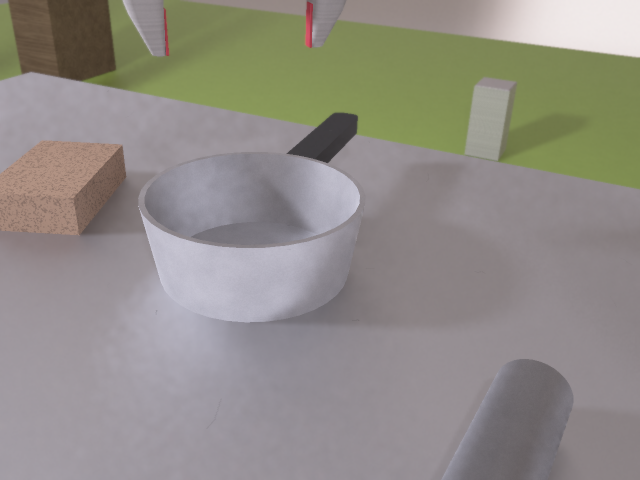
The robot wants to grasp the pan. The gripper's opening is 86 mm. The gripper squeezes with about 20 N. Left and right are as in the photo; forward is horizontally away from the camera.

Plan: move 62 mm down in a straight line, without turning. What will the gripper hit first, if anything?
Nothing
